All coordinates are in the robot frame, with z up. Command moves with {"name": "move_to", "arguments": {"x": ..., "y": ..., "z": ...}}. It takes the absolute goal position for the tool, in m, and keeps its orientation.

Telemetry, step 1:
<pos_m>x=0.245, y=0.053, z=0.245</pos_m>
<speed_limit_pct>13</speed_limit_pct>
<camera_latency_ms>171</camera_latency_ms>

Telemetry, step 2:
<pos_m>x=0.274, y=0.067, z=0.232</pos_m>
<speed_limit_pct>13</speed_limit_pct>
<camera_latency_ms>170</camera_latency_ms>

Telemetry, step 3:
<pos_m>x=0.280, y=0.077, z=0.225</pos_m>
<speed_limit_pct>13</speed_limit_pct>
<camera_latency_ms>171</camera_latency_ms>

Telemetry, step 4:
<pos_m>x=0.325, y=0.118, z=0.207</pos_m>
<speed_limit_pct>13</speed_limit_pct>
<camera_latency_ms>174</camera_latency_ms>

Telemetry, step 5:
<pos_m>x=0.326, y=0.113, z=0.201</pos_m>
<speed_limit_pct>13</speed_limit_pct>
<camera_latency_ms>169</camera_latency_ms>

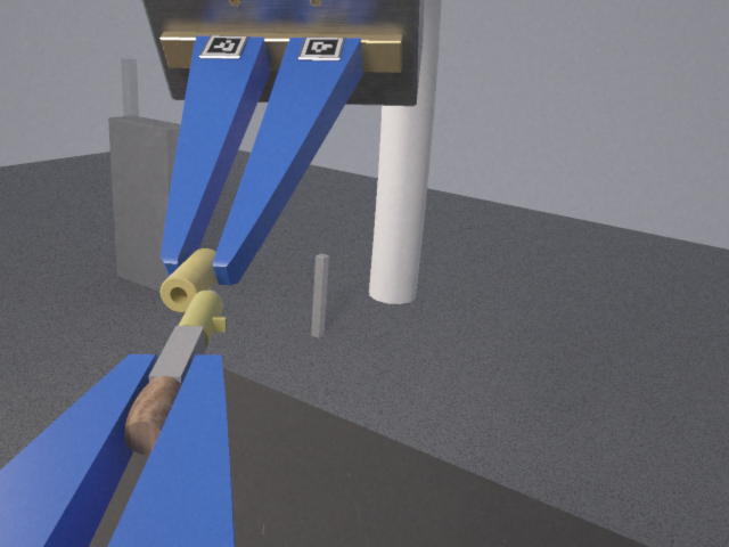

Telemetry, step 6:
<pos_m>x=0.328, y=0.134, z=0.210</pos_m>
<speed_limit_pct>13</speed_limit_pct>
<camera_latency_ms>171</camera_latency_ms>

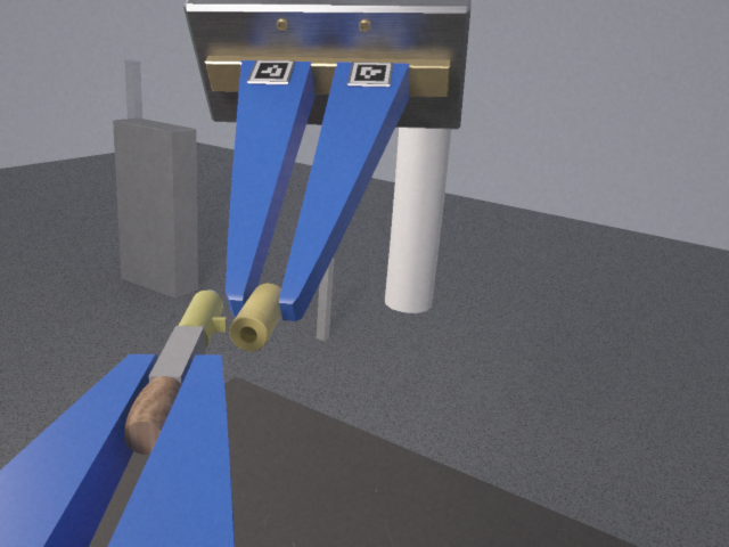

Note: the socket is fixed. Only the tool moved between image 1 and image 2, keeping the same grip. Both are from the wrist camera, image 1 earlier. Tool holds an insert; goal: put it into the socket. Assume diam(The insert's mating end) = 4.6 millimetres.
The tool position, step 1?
x=0.245, y=0.053, z=0.245
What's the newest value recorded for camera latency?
171 ms
